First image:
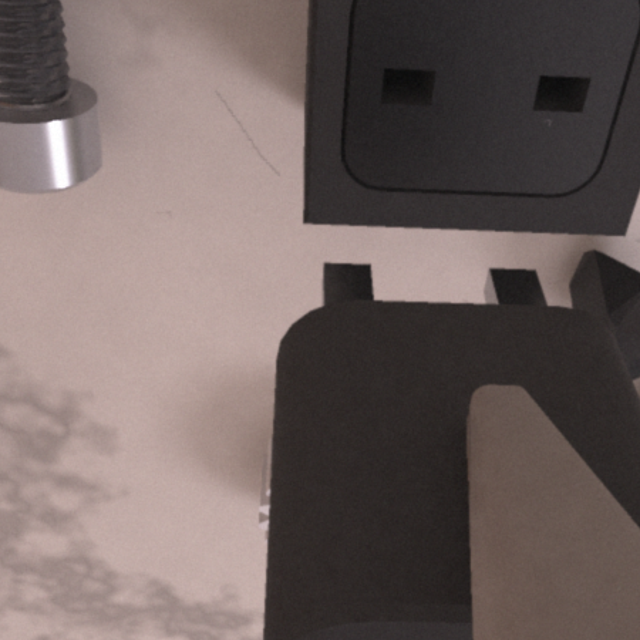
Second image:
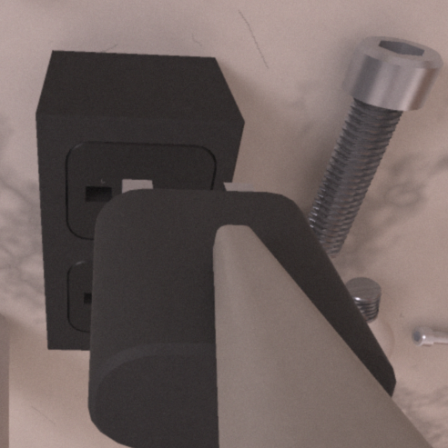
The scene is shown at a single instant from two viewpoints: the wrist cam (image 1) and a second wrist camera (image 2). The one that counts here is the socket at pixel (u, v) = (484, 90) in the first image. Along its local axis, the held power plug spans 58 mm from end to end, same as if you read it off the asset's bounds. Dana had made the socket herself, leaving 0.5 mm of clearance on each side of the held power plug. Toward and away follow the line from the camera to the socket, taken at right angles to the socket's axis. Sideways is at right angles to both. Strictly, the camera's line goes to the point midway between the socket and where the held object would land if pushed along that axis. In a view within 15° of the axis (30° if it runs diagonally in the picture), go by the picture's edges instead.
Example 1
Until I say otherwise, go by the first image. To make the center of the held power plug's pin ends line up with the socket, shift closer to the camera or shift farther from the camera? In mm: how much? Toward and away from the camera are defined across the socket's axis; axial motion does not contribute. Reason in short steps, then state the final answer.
The first image: leading end at (427, 276), socket at (484, 90)
The second image: leading end at (186, 188), socket at (138, 195)
Let g be the gap along the axis, d the offset away from the first image's camera, and s the offset to the right in the first image
s ≈ -14.6 mm
In the first image it looks 17.8 mm out along the axis: 0.39 g + 0.91 d + 0.14 s = 17.8
In the second image it looks -0.8 mm out along the axis: 0.55 g - 0.8 d + 0.24 s = -0.8
Solving: g = 22.6 mm, d = 12.1 mm
Answer: Closer, 12.1 mm

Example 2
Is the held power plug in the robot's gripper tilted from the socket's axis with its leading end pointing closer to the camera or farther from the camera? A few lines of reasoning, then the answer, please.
If it were straight, the held power plug would be seen about 33° from end-on
It's seen about 36° from end-on
Its tail end leans 36 - 33 = 3° farther from the camera, so its leading end points closer to the camera
Answer: Closer

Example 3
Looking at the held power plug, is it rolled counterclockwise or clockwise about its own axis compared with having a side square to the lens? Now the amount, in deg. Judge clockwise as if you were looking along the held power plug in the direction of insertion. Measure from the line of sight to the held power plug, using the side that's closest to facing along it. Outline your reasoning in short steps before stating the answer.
Across its leading end, its midline runs from (322, 272) to (531, 279)
Square to the camera, that would run from (325, 295) to (534, 255)
So it's rolled about 16° clockwise
Answer: Clockwise, 16°

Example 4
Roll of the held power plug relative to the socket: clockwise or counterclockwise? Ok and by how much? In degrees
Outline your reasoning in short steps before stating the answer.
Across its leading end, its midline runs from (322, 272) to (531, 279)
Matched to the socket, that would run from (322, 272) to (531, 280)
So it's rolled about 0°
Answer: 0°

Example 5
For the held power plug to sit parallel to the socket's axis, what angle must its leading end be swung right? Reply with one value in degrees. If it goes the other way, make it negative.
-1

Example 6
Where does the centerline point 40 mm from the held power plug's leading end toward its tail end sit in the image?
(467, 511)

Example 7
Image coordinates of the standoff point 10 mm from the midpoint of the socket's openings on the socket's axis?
(497, 118)

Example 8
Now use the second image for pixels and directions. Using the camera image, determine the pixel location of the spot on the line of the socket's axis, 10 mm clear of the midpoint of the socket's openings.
(140, 217)

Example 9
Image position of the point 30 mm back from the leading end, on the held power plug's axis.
(207, 272)

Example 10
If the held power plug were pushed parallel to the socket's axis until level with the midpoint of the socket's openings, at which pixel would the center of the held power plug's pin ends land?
(176, 140)

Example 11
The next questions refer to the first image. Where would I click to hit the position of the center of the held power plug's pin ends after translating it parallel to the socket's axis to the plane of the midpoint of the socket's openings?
(411, 198)

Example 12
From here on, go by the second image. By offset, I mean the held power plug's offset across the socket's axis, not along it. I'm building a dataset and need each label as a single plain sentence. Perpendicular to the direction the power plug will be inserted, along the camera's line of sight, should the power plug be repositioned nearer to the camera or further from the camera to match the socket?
It should be repositioned further from the camera.

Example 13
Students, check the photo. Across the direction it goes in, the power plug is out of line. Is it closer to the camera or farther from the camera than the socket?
Closer
